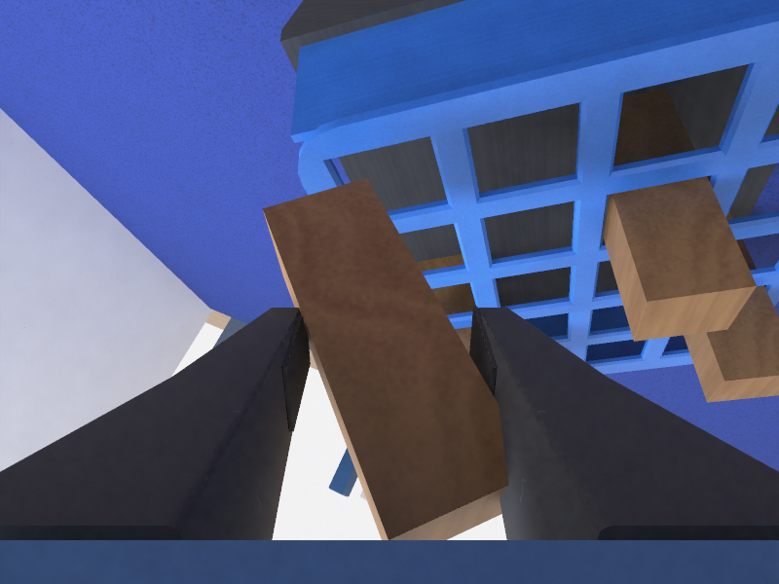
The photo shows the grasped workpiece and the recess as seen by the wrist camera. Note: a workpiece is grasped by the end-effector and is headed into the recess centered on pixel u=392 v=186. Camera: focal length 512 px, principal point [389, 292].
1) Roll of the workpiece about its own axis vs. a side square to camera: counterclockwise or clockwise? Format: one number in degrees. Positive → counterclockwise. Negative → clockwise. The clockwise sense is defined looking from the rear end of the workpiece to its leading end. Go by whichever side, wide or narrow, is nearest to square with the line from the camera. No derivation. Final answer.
-10

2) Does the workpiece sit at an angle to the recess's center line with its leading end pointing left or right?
Left

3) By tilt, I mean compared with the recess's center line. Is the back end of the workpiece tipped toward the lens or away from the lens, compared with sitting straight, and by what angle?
Toward the lens, 7°

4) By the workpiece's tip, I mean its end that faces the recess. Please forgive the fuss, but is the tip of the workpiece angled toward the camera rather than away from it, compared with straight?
No

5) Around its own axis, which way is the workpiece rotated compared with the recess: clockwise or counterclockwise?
Clockwise

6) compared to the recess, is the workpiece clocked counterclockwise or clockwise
clockwise

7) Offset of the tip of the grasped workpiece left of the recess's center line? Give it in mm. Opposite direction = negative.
20.8

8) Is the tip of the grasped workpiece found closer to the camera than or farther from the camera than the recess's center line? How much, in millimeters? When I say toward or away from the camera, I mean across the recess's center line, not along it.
Closer, 4.6 mm

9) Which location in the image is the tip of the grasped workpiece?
[322, 230]

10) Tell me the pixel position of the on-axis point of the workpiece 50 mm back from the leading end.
[390, 375]

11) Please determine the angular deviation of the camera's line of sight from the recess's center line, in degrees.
48°

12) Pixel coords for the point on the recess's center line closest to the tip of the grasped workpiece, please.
[394, 240]

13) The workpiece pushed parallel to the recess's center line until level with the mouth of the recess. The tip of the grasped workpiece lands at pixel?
[325, 174]
